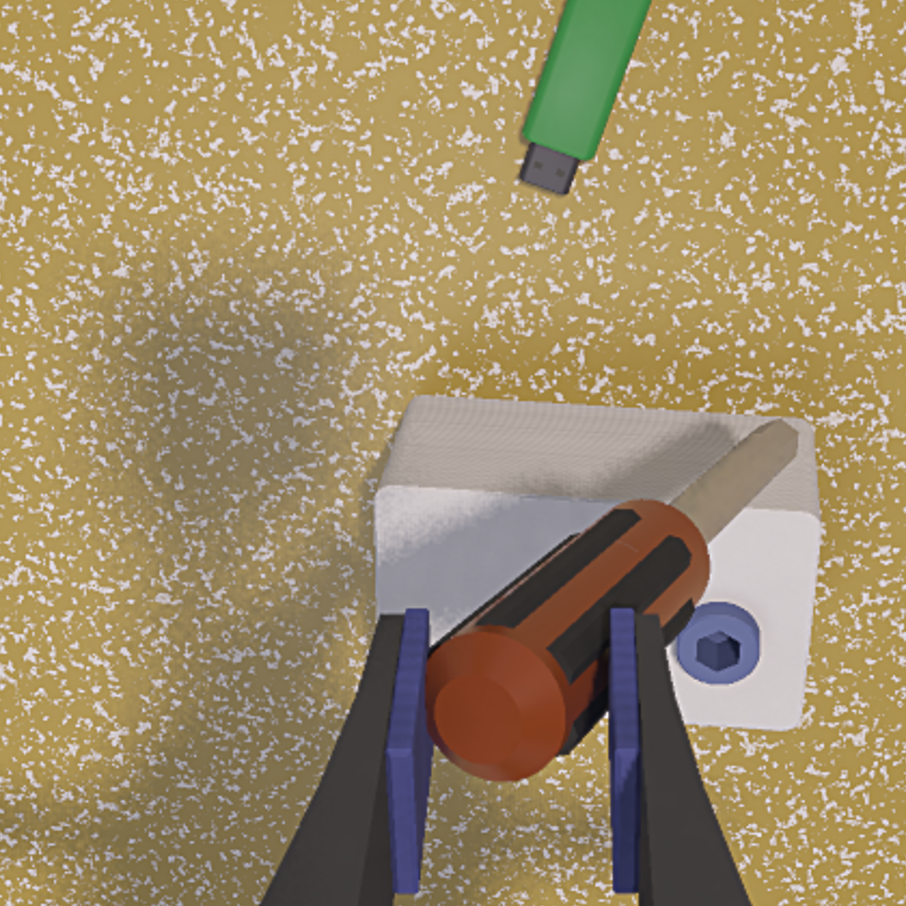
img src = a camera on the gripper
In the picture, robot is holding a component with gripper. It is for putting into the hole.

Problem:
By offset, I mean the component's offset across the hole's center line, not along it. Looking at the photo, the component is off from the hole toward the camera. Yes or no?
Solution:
Yes
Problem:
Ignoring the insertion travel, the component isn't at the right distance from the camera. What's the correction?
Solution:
Move it farther from the camera.
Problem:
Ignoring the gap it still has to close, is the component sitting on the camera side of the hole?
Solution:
Yes
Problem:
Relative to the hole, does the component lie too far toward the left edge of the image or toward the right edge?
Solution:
It lies too far toward the right edge.
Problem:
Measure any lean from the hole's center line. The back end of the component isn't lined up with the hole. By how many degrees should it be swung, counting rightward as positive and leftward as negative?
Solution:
+16°
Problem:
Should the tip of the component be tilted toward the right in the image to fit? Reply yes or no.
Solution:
no
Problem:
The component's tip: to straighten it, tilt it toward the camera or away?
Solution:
Toward, by 13°.
